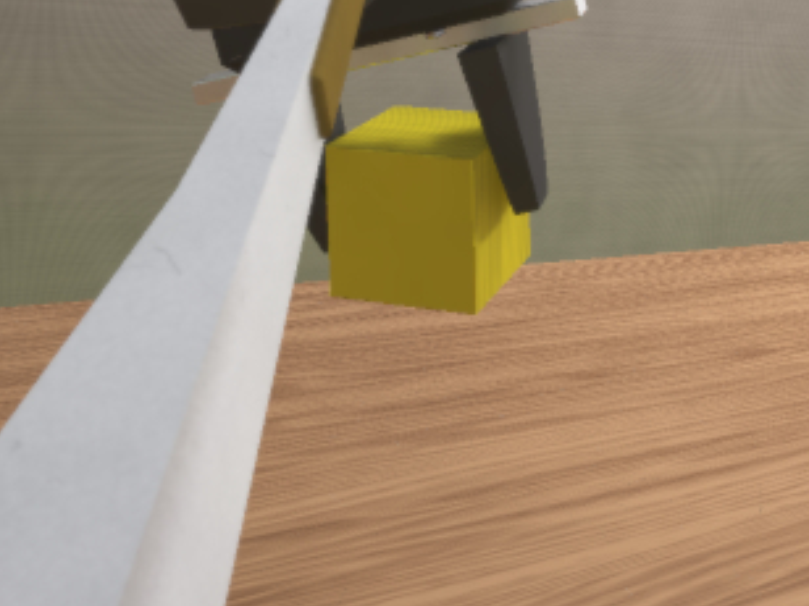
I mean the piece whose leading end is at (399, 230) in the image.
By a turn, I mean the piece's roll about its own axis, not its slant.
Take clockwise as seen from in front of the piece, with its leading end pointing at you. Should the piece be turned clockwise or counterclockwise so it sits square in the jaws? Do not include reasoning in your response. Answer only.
Counterclockwise
